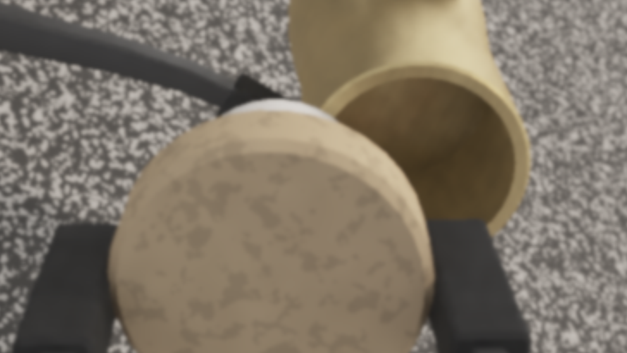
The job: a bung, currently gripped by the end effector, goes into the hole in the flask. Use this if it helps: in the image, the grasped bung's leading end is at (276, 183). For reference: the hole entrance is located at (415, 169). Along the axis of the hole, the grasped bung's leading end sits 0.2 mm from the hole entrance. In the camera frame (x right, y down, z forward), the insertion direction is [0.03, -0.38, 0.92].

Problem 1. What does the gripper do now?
Shift the bung 16.8 mm right and 0.5 mm towards the camera. Then guide it straight in.
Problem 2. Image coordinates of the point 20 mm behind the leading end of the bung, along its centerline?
(271, 272)
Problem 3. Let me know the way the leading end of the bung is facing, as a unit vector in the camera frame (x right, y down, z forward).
[0.03, -0.38, 0.92]
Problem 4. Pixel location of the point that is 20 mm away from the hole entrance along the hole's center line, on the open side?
(433, 256)
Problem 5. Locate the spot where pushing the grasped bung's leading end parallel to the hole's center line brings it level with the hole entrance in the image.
(276, 182)
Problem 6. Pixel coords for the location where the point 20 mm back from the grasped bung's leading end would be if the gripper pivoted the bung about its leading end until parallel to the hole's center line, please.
(271, 272)
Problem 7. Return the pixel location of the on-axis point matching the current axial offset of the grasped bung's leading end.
(415, 169)
